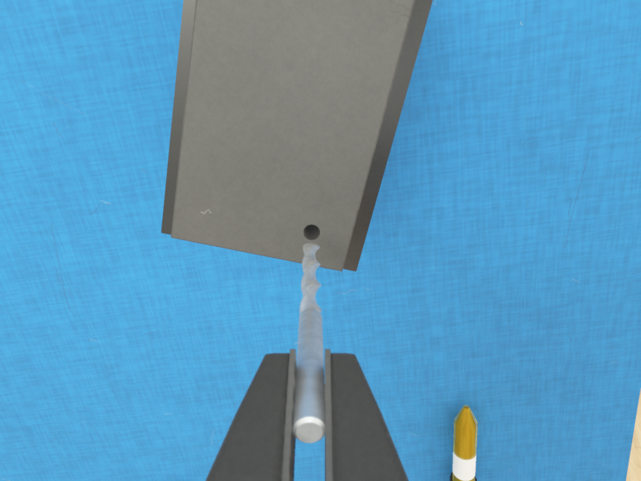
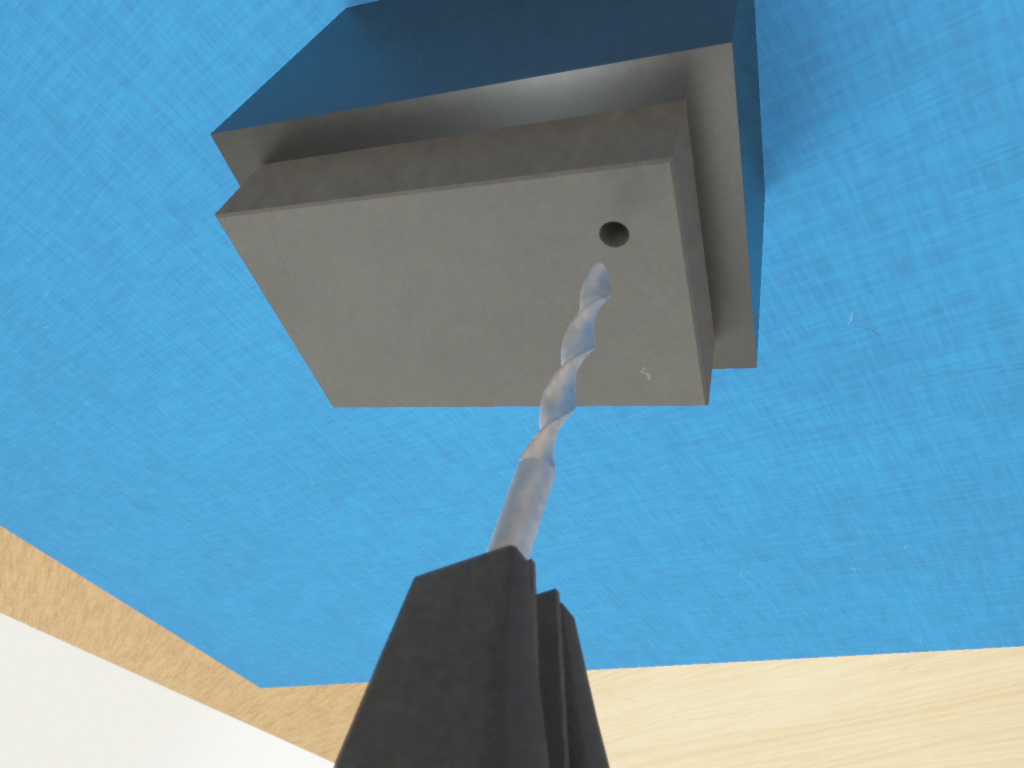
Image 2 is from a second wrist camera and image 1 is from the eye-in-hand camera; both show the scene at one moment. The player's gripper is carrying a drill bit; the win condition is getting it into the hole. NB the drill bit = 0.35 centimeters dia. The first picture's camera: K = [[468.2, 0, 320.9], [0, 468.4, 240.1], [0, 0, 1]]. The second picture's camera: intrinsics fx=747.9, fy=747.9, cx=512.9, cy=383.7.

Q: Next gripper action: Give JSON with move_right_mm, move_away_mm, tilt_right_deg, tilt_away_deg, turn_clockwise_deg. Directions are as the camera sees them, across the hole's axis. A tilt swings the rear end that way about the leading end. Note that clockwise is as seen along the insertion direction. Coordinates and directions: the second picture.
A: {"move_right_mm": 0.1, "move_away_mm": 0.0, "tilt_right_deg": 2, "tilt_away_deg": -1, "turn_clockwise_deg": 0}
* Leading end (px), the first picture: [311, 246]
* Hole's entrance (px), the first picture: [311, 232]
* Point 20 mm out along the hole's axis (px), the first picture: [310, 273]
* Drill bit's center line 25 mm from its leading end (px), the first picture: [310, 305]
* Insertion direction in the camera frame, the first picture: [-0.01, -0.39, 0.92]
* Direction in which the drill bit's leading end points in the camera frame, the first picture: [-0.02, -0.36, 0.93]
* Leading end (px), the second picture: [602, 274]
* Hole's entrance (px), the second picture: [614, 234]
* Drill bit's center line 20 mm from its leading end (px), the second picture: [560, 399]
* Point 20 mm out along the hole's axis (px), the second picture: [583, 344]
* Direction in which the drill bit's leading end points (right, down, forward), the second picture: [0.28, -0.70, 0.65]
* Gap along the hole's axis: 8 mm
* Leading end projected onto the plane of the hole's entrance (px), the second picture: [613, 234]
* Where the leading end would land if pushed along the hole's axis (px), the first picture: [311, 232]
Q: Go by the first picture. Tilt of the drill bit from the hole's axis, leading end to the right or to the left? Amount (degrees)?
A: 0 deg
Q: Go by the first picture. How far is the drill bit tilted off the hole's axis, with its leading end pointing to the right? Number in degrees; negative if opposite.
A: 0
